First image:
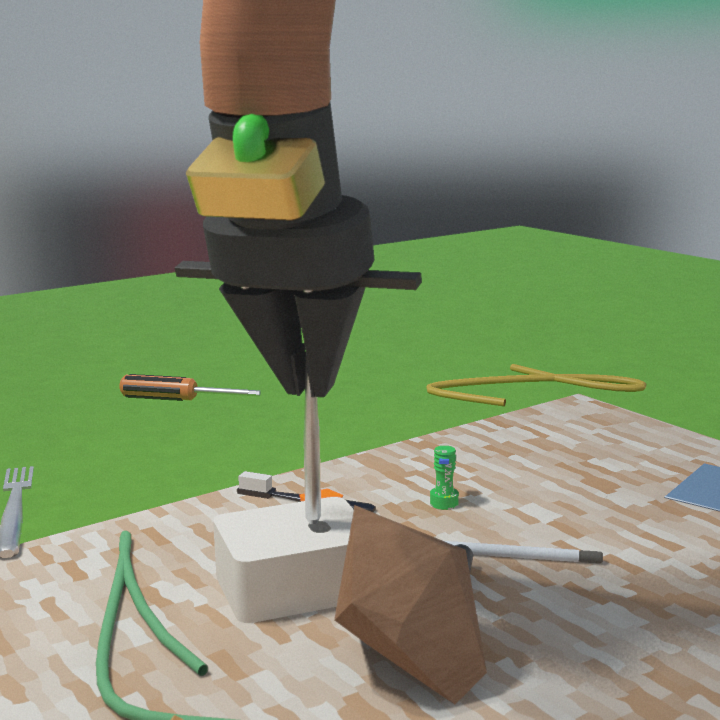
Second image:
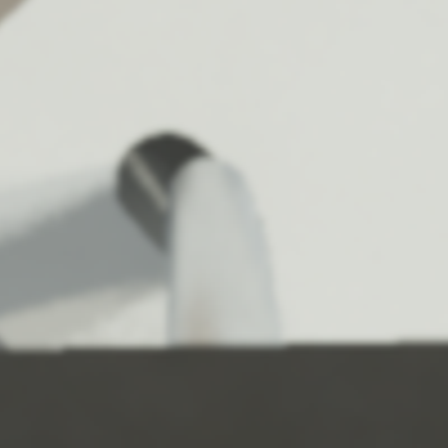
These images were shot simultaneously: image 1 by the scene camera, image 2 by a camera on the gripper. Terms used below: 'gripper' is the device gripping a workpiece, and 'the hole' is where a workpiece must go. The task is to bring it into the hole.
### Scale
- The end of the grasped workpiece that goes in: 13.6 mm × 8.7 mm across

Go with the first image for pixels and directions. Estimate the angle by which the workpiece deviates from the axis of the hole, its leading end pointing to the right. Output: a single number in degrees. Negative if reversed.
0
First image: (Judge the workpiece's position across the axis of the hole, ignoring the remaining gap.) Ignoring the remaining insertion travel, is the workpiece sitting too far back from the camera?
Yes.
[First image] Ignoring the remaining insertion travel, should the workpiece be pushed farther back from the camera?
No.
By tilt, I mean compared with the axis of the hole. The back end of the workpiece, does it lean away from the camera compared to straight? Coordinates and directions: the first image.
No
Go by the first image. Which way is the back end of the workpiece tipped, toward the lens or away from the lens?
Toward the lens
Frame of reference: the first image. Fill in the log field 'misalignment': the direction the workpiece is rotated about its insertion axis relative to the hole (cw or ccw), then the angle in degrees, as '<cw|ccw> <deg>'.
cw 20
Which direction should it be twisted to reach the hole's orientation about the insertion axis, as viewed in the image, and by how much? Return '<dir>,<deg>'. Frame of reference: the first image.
counterclockwise,20
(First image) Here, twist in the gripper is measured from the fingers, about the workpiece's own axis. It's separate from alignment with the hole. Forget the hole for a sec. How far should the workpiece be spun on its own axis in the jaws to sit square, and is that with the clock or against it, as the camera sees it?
21 degrees with the clock
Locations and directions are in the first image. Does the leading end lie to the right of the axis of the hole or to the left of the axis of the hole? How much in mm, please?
3.3 mm left
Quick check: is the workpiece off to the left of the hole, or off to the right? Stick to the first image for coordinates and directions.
It's off to the left.
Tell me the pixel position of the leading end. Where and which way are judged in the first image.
(313, 520)
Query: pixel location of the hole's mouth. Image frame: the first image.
(319, 526)
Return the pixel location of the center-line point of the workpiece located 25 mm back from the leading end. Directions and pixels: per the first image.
(312, 480)
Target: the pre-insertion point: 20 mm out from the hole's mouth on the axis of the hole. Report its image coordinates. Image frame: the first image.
(318, 493)
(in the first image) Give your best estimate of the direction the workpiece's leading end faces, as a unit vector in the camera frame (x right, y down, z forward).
[0.00, 0.95, 0.31]
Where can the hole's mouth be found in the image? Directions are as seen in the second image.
(182, 198)
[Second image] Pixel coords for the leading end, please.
(217, 208)
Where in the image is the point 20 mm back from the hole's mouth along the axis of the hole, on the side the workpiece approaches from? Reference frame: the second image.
(186, 262)
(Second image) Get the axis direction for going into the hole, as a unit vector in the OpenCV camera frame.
[0.00, -0.42, 0.91]
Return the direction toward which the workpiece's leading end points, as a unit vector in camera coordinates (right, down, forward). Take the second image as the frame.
[0.02, -0.39, 0.92]
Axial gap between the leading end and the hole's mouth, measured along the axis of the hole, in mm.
2.9 mm
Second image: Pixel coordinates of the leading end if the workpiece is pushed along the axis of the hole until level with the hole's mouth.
(216, 200)
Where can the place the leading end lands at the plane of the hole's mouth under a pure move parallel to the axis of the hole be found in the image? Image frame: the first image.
(313, 525)
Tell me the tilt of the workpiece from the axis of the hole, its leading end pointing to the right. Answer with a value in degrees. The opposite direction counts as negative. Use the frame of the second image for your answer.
1
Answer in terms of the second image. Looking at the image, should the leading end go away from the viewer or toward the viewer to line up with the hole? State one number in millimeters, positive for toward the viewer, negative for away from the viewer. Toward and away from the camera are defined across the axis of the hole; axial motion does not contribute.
0.6
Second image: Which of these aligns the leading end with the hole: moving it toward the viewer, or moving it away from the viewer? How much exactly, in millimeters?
0.6 mm toward
